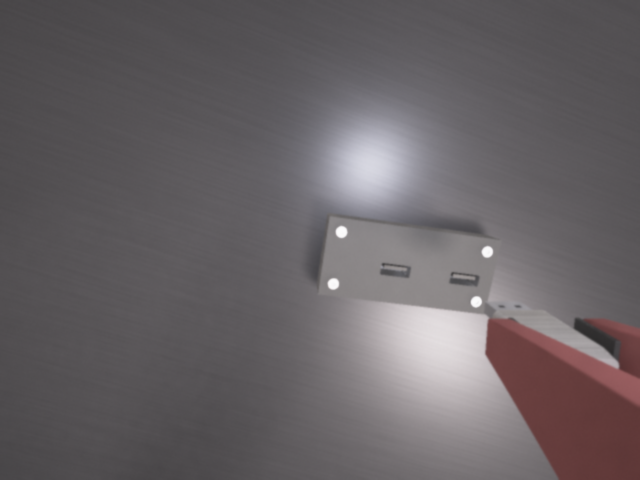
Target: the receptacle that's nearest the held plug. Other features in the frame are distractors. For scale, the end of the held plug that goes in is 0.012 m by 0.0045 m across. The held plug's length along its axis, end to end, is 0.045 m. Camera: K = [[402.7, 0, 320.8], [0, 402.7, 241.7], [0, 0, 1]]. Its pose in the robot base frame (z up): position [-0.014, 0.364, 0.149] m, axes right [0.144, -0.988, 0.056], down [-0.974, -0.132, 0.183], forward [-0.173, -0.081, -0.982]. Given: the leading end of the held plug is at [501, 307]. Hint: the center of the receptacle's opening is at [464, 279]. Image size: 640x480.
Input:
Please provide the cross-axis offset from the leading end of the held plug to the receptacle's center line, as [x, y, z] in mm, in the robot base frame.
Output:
[0.7, -0.3, 0.0]
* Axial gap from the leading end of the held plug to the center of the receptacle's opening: 32.5 mm
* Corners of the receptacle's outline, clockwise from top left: [451, 271], [480, 275], [477, 287], [448, 283]
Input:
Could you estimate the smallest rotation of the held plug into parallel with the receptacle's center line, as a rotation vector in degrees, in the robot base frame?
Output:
[3, 0, 0]
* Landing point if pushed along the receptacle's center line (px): [463, 281]
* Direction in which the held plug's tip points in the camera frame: [0.00, -0.17, 0.98]
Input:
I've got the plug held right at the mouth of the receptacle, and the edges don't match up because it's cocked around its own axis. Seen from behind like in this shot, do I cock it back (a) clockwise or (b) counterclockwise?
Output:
a
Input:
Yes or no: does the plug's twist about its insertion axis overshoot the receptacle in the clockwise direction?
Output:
No
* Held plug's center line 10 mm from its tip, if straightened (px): [517, 318]
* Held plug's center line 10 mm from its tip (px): [515, 318]
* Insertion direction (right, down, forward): [-0.06, -0.18, 0.98]
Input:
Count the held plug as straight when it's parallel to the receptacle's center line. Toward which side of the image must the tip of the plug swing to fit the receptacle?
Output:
Left
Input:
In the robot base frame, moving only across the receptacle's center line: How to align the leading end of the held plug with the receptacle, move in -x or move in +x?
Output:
+x
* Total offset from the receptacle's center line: 0.8 mm
